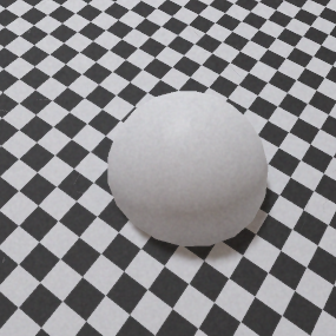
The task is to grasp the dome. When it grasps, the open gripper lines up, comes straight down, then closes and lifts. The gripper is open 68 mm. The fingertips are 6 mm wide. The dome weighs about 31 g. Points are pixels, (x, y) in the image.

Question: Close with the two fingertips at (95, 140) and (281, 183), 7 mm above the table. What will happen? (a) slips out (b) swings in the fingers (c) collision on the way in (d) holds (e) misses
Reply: d
